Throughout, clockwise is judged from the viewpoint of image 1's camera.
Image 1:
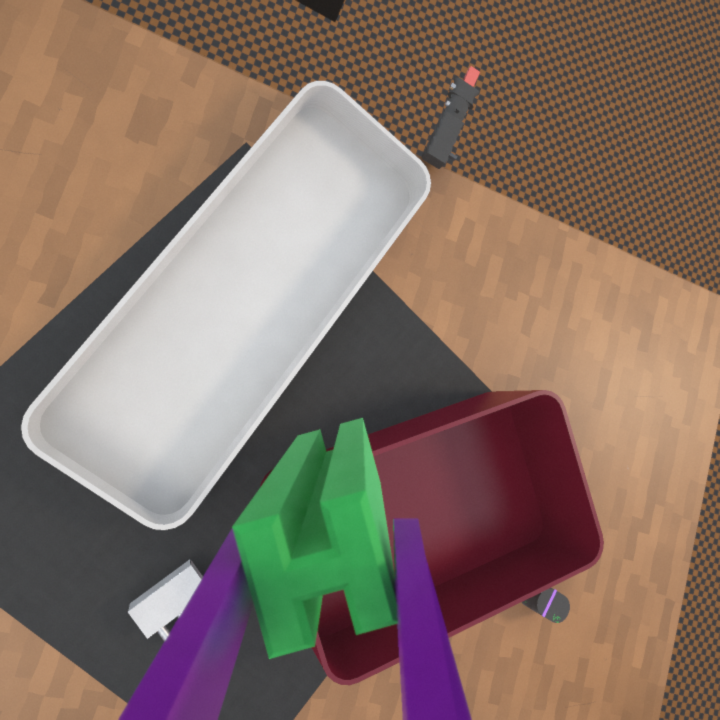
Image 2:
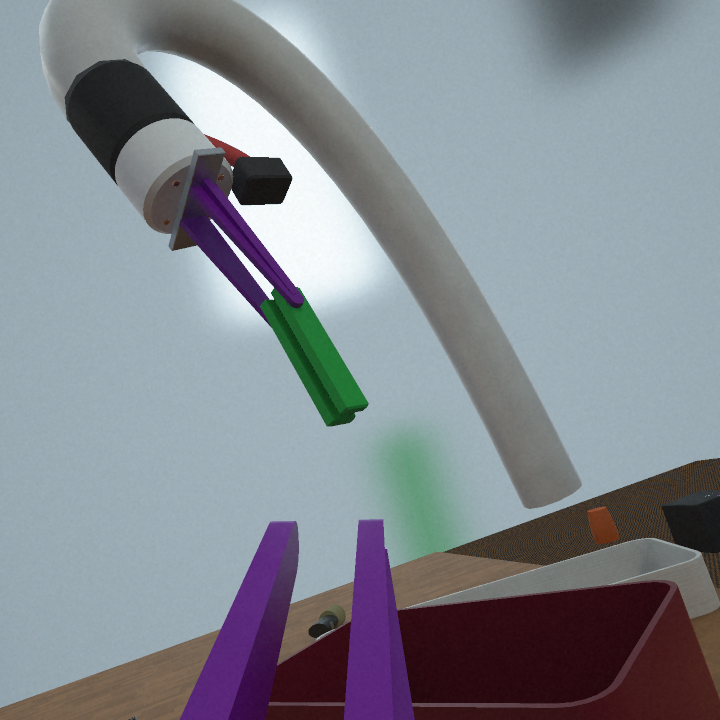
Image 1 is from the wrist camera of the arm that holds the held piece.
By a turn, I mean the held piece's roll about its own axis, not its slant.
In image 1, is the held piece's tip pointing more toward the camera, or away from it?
Away

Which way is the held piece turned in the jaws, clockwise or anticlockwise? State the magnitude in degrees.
Anticlockwise, 13.7 degrees

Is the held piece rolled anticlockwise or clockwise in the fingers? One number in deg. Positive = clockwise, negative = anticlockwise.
-13.7
